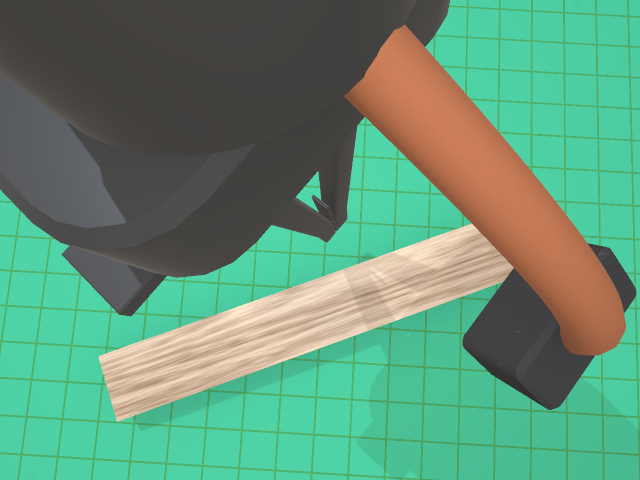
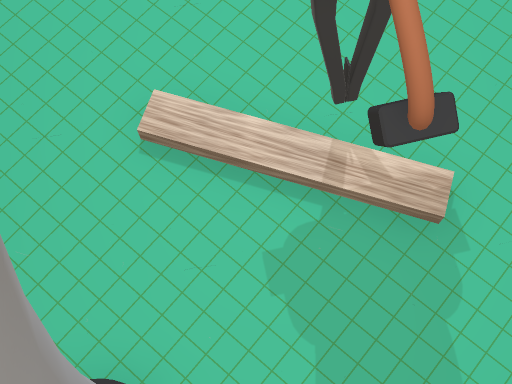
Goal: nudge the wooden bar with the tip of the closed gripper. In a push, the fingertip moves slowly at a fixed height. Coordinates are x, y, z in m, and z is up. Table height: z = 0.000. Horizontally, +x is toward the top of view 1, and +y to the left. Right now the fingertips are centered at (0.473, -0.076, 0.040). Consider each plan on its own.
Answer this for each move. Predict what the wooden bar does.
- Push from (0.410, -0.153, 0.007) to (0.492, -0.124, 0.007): It slides, and turns counterclockwise by about 30° (seen from above).
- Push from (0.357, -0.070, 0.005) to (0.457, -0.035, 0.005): It slides, and turns clockwise by about 30° (seen from above).
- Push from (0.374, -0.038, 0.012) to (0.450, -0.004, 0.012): It slides, and turns clockwise by about 30° (seen from above).
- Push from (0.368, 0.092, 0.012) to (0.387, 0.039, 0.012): It slides along with almost no turn.
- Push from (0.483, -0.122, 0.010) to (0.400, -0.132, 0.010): It slides, and turns clockwise by about 30° (seen from above).
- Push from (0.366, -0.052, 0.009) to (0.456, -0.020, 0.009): It slides, and turns clockwise by about 35° (seen from above).
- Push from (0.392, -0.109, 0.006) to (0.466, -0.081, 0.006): It slides, and turns counterclockwise by about 30° (seen from above).
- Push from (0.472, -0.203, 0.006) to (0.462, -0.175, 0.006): It slides along with almost no turn.
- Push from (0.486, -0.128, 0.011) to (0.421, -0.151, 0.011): It slides, and turns clockwise by about 20° (seen from above).
